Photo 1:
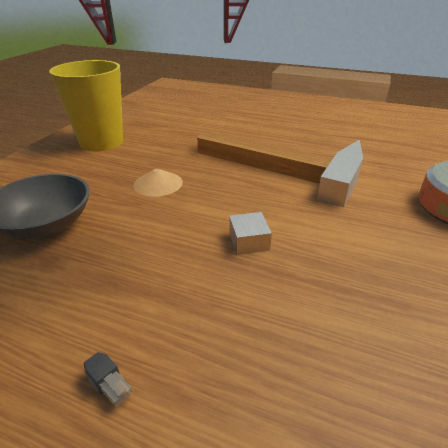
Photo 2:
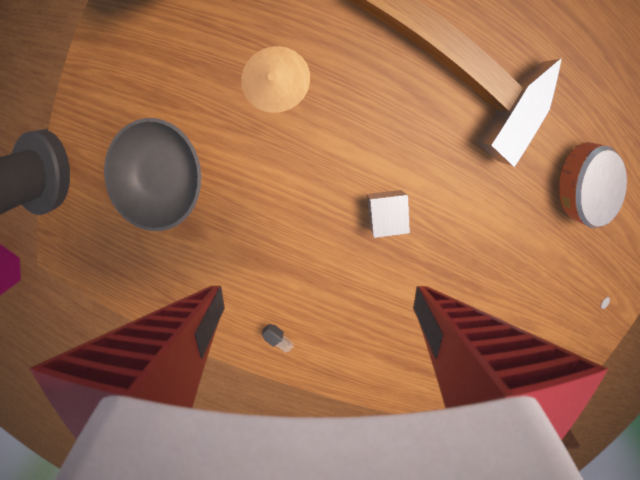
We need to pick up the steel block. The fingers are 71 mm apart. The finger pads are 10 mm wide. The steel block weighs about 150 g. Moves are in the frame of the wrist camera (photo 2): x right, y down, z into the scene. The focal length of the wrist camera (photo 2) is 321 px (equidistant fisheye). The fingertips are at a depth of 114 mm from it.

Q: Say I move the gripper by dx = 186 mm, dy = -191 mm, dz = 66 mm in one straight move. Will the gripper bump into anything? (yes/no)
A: no
